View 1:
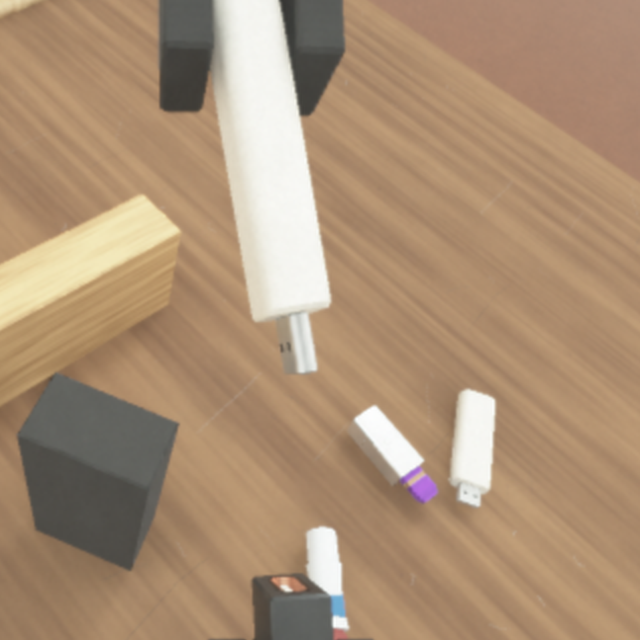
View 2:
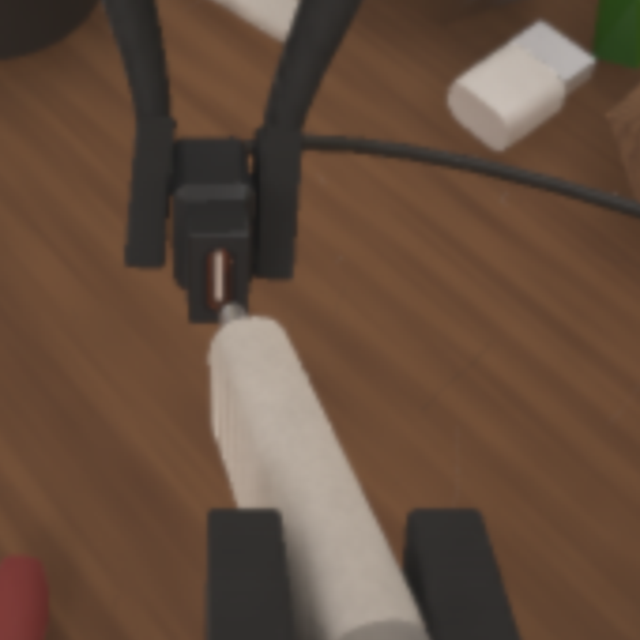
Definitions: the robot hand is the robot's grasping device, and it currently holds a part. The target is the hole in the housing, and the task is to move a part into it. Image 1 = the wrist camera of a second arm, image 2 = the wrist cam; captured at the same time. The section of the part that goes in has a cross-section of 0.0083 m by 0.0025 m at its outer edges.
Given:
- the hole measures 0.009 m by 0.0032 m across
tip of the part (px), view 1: (300, 373)
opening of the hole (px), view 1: (288, 584)
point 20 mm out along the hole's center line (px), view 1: (278, 428)
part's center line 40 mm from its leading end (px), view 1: (243, 38)
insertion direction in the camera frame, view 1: [0.05, 0.99, -0.12]
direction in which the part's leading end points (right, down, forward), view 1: [0.17, 0.99, 0.00]
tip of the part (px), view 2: (232, 338)
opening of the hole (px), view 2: (219, 280)
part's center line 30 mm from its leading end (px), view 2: (313, 542)
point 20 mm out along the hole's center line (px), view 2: (232, 387)
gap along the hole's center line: 26 mm
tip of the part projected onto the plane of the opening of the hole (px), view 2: (214, 203)
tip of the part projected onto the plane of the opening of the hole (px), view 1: (316, 604)
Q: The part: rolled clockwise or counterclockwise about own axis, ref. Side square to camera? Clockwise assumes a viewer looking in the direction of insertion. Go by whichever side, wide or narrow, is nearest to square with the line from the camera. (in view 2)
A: clockwise
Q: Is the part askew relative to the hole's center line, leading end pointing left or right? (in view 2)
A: left
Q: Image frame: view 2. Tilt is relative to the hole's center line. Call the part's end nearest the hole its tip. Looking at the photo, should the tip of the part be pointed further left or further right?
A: It should be pointed further right.
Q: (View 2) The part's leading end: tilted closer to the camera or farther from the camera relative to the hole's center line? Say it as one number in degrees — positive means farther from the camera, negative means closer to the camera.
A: 5
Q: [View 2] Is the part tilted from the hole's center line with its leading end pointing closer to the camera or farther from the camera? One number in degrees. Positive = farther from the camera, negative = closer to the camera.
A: 5
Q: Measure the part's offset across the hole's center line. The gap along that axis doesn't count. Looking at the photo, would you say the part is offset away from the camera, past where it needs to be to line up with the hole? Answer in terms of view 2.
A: No
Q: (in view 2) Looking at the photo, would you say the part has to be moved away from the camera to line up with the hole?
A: Yes
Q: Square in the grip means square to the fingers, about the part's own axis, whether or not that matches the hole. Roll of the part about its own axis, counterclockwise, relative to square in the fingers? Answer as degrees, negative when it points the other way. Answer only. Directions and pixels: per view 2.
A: 1
